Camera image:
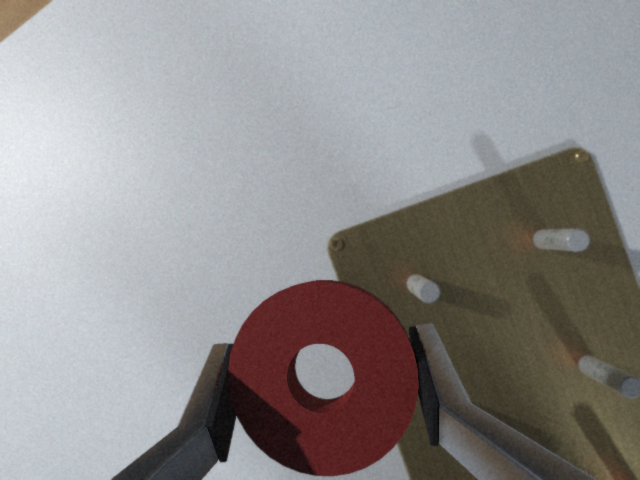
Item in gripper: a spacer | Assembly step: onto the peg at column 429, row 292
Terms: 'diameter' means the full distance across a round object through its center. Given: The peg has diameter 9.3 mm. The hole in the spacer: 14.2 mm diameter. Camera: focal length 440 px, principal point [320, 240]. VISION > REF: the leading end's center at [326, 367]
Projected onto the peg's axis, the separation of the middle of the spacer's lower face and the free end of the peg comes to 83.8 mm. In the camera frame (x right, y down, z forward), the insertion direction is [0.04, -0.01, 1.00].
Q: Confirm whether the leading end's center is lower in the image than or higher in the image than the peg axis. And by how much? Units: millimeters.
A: lower, 6.2 mm

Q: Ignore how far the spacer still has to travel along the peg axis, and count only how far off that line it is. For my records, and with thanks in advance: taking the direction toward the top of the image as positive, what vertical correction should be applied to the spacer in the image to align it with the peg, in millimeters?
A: +6.2 mm

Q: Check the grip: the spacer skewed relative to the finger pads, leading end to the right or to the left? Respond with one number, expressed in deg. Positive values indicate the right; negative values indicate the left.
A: +4
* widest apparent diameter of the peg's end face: 19 px
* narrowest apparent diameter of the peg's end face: 19 px
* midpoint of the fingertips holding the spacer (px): [323, 352]
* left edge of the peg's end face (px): [420, 292]
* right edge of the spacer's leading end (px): [415, 370]
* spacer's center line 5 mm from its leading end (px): [323, 373]
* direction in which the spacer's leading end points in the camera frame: [0.14, 0.04, 0.99]
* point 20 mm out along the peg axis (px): [441, 299]
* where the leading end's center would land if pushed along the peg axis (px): [331, 306]
